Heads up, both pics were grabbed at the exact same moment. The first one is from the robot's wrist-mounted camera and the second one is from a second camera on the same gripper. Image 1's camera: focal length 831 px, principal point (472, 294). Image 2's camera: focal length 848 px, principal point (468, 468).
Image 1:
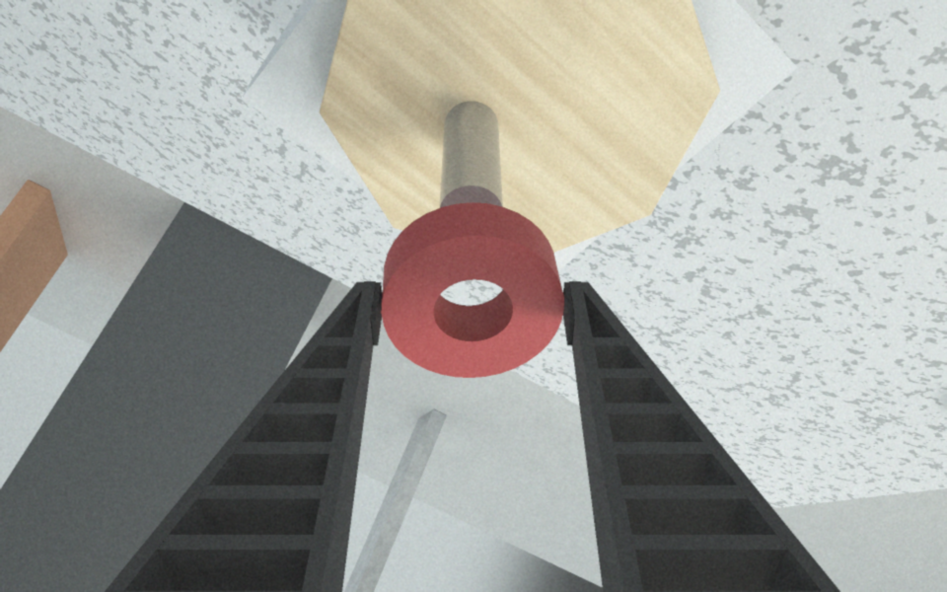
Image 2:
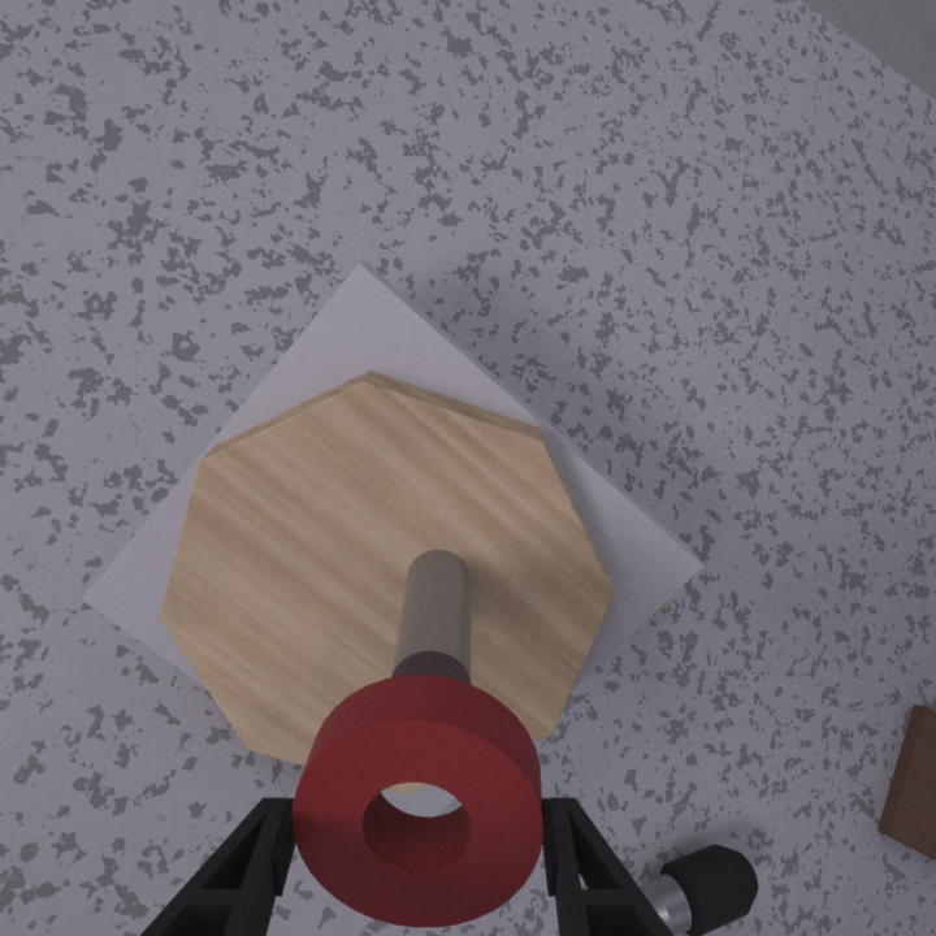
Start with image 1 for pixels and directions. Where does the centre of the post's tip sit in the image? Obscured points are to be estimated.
(471, 213)

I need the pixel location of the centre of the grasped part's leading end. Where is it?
(470, 275)

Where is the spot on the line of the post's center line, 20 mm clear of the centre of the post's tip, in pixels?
(471, 256)

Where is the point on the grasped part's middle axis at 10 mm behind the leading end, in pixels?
(472, 301)

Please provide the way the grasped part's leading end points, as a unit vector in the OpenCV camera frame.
[-0.05, -0.62, 0.78]

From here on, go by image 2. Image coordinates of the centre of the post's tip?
(430, 686)

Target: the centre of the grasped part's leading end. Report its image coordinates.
(425, 775)

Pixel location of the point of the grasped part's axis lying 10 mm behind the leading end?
(419, 813)

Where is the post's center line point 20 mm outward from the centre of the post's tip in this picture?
(426, 745)

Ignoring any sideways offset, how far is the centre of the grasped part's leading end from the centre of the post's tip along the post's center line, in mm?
28.6 mm

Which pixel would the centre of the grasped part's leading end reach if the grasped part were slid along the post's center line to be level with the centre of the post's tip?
(431, 687)

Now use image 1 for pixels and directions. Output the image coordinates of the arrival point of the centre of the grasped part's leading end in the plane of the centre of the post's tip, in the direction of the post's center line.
(470, 213)
